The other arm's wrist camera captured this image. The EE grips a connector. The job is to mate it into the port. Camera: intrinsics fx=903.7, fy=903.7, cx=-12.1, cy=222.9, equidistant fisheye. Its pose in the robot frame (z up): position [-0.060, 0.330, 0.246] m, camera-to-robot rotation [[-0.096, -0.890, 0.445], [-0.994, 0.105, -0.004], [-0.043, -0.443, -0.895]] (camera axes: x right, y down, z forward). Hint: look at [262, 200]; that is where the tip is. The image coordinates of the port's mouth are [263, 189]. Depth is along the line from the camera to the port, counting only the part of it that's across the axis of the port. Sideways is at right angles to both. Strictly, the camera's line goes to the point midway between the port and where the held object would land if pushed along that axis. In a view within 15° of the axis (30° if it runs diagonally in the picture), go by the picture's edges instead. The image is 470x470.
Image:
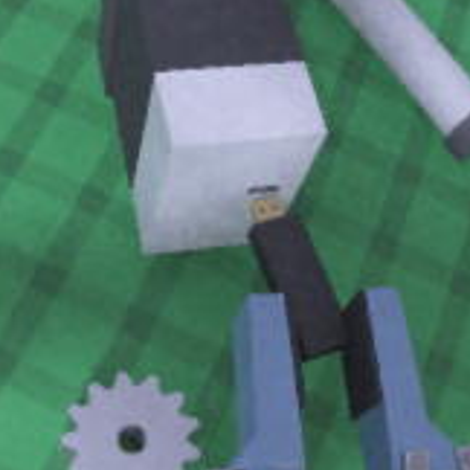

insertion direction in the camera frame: [-0.09, -0.89, 0.45]
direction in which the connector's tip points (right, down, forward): [-0.26, -0.86, 0.44]
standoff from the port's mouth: 3.0 mm
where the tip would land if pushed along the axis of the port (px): [259, 190]
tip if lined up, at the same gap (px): [266, 199]
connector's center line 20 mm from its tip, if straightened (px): [279, 269]

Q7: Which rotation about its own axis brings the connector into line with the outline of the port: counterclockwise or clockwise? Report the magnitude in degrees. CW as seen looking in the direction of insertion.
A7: Hard to tell from this view: somewhere between 15° clockwise and 29° counterclockwise. I'd look again from closer, or from another side.

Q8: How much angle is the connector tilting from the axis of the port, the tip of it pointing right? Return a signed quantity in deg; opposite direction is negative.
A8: -9

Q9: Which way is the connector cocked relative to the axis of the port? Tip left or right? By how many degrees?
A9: 9° left

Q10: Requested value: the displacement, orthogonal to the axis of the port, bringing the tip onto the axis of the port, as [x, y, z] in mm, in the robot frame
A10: [0.0, -1.0, 0.4]

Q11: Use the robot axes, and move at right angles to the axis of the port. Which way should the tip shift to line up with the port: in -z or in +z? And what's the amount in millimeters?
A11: 0.4 mm +z
